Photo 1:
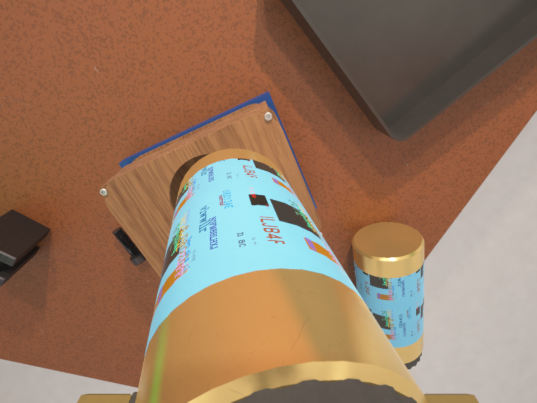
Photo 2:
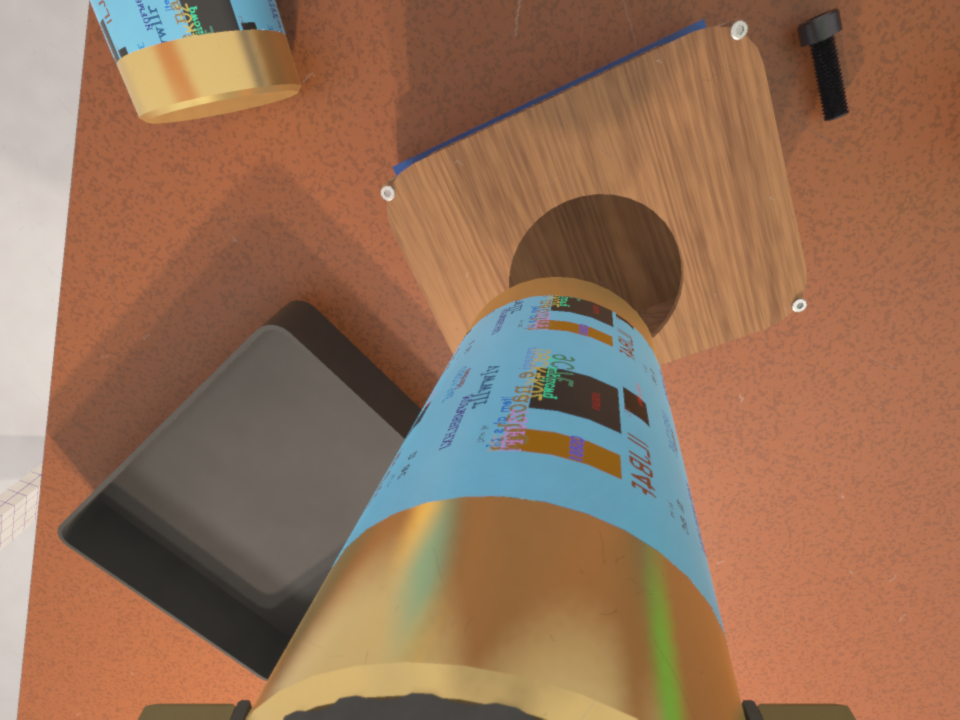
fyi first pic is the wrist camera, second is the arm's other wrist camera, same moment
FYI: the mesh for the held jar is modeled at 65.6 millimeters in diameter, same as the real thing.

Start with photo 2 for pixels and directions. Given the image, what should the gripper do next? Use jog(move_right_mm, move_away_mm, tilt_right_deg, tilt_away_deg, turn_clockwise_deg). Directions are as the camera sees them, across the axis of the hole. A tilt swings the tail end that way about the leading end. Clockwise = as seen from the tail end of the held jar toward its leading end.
jog(21.3, -11.2, 7, 2, 0)
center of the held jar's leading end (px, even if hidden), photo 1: (234, 201)
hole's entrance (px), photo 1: (215, 198)
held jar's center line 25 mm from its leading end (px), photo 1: (238, 220)
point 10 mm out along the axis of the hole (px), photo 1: (214, 203)
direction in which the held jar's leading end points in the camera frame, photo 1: [-0.18, -0.42, 0.89]
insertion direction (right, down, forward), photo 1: [-0.06, -0.43, 0.90]
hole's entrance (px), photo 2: (595, 283)
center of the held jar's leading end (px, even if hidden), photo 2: (556, 369)
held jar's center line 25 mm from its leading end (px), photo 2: (551, 404)
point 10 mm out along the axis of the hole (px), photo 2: (598, 291)
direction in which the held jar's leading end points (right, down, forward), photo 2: [0.18, -0.42, 0.89]
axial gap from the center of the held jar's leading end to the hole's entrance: 44.2 mm
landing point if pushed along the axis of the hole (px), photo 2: (550, 323)
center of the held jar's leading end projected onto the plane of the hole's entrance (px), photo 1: (237, 175)
